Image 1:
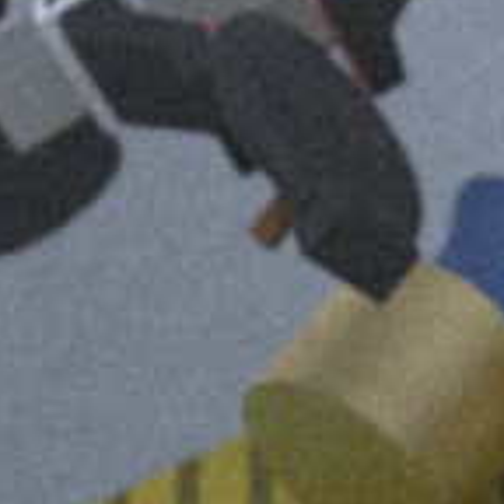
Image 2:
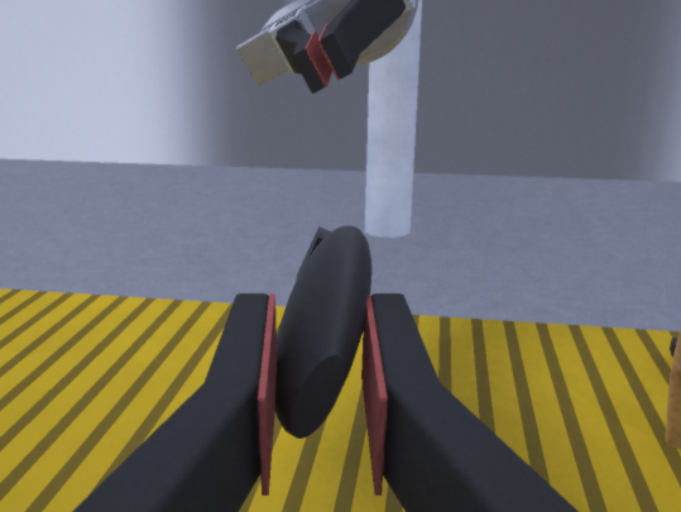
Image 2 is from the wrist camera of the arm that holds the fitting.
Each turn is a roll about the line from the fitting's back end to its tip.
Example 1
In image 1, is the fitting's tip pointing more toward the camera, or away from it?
Toward
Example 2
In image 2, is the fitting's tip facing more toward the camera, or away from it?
Away
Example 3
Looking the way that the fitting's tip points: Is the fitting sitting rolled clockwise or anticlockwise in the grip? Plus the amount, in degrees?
Clockwise, 24 degrees
